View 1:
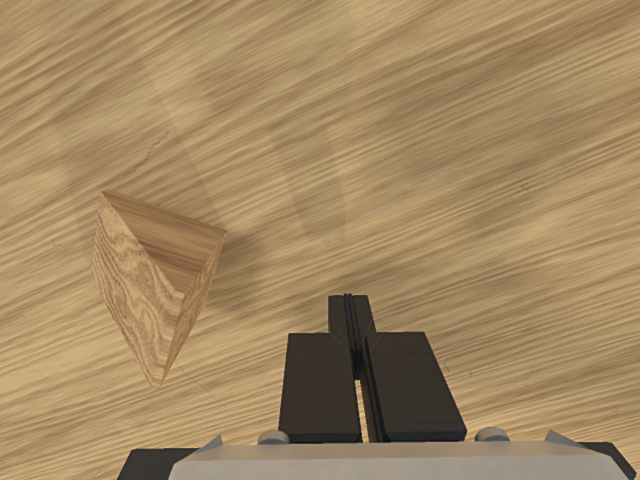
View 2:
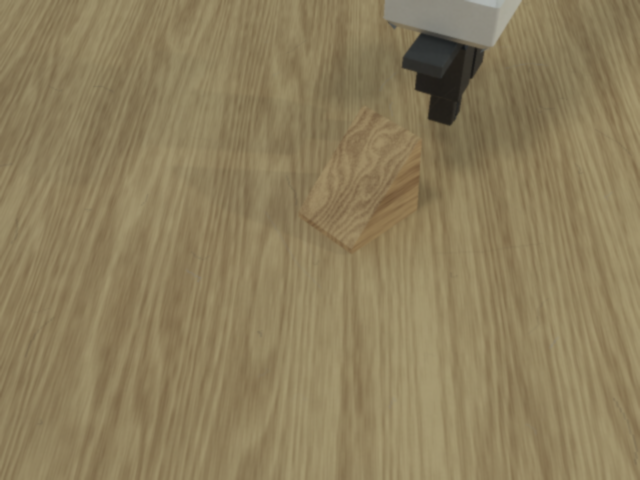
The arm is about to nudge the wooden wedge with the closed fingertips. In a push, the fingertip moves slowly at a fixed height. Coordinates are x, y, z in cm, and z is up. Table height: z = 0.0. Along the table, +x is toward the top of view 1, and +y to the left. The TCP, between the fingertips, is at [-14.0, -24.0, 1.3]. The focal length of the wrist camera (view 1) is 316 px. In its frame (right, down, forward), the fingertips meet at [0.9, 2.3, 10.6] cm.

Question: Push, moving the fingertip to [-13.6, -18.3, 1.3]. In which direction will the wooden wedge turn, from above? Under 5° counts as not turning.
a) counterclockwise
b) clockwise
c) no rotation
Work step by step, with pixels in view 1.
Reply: The push goes from [347, 307] to [173, 298].
In view 1, it goes mostly left.
The center of mass is at [158, 276].
The push's line passes below the center of mass.
Pushing left, below the center of mass, turns it clockwise.
Answer: b

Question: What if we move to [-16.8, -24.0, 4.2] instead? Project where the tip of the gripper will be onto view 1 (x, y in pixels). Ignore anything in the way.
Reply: [353, 449]
